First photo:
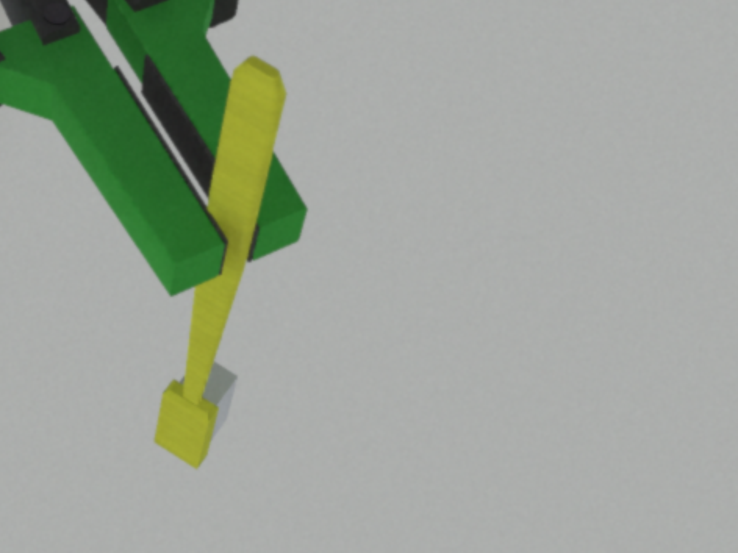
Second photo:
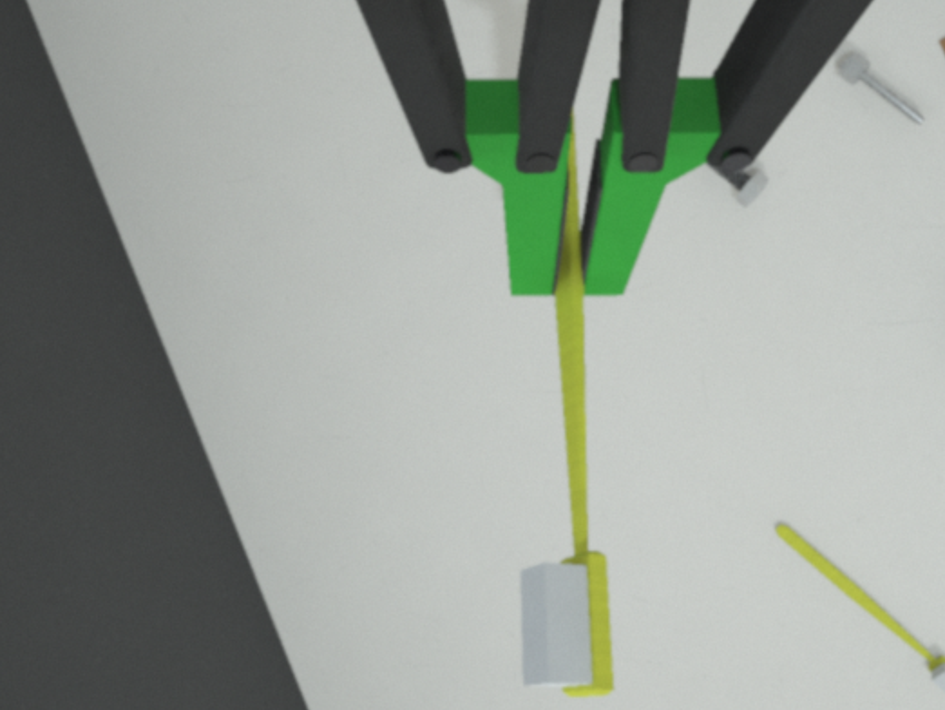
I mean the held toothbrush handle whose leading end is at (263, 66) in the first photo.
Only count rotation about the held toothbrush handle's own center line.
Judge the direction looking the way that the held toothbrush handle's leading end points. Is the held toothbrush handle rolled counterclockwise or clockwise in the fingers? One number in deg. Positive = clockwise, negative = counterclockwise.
28
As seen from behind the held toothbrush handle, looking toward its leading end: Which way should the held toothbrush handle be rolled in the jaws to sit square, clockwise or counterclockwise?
counterclockwise
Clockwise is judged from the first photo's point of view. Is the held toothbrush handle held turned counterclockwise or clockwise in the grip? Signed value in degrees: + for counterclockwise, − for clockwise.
28
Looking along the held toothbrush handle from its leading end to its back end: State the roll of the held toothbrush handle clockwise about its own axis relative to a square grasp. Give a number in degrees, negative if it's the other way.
-28
